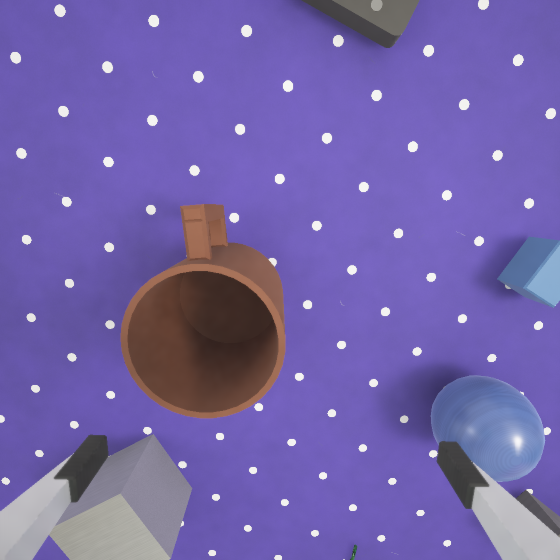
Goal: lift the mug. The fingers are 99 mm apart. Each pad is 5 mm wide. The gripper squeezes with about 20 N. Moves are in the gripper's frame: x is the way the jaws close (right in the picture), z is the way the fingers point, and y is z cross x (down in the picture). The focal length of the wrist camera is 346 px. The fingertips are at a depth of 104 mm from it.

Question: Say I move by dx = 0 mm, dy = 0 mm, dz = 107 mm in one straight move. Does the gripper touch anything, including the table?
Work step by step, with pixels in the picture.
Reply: Path of the gripper's tip: [273, 448] to [276, 326]
Height above the table: 169 mm to 62 mm
Nothing is in the way.
Answer: No.
